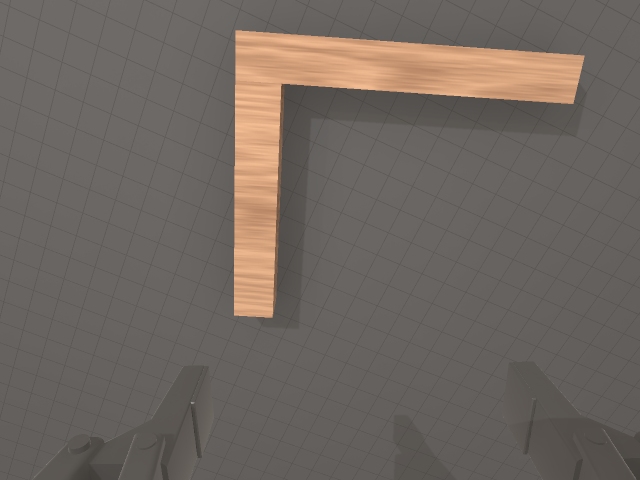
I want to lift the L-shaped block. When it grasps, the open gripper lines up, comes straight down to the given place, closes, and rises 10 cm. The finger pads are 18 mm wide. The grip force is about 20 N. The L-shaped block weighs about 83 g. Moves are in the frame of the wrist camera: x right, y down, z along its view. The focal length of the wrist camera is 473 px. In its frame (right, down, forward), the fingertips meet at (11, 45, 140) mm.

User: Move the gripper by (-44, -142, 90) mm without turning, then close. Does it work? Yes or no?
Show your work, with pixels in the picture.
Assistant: Open fingertips: (164, 40) and (343, 38)
Their height above the table: 6 mm
Way in: a finger hits the L-shaped block at (345, 56).
Answer: No
